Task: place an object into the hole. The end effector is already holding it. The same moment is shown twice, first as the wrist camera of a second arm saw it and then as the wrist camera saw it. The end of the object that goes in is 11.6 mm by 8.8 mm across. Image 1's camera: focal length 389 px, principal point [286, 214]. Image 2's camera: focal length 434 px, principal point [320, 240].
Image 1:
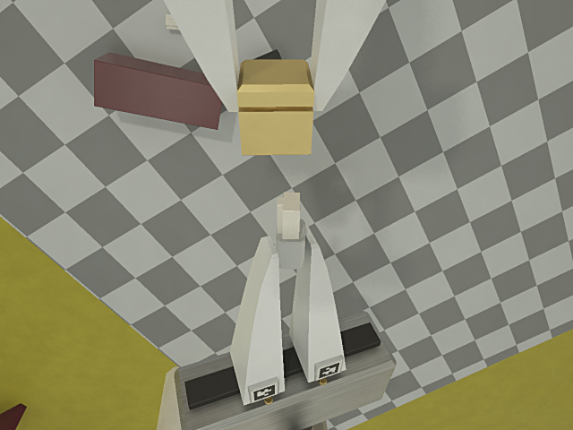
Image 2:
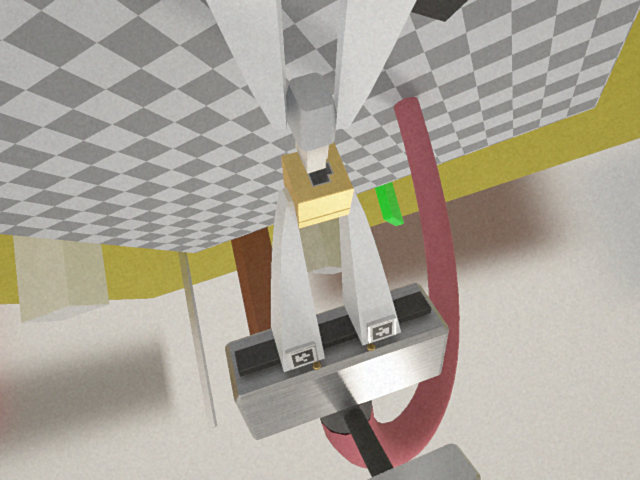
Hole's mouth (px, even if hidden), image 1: [275, 137]
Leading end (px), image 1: [291, 201]
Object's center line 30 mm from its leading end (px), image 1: [290, 254]
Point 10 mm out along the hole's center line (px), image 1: [275, 161]
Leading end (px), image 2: [310, 157]
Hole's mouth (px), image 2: [316, 171]
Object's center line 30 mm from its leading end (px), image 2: [311, 96]
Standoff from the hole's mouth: 23.1 mm
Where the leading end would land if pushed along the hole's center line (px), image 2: [309, 191]
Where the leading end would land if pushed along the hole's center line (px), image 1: [292, 149]
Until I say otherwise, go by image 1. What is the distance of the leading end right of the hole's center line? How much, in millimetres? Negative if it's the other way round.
6.0
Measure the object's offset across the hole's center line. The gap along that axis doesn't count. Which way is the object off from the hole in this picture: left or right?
right
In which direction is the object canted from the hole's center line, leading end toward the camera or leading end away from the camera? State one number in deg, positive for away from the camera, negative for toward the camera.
0.0
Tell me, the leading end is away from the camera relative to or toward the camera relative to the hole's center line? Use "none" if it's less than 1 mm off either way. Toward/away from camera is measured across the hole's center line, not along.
Toward
